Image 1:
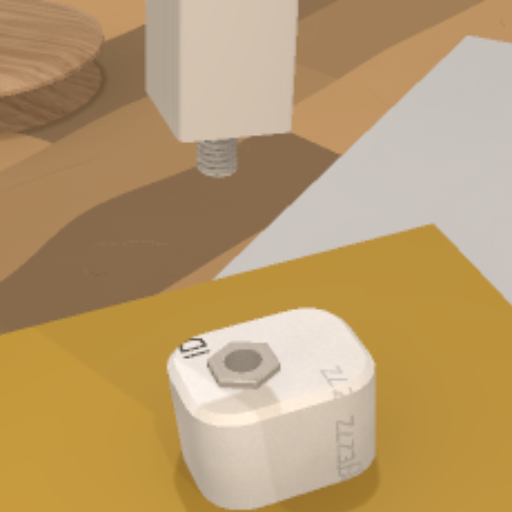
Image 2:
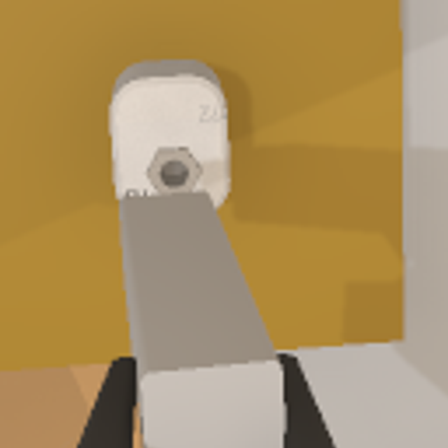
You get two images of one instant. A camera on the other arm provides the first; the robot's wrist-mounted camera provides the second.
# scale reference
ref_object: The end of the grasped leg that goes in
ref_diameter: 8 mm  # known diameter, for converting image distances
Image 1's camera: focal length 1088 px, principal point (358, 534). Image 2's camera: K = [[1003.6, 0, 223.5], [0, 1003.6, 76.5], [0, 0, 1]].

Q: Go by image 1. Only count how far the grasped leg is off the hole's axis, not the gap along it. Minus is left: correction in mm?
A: 0.8 mm

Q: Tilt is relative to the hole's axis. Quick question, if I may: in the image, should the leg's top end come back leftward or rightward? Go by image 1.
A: It should come back 8° leftward.

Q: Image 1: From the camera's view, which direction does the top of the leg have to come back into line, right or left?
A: Left

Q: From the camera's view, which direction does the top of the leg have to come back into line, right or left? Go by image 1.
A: Left

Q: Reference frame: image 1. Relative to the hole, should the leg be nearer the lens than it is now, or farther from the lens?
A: Nearer

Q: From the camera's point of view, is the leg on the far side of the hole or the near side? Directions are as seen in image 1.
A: The far side
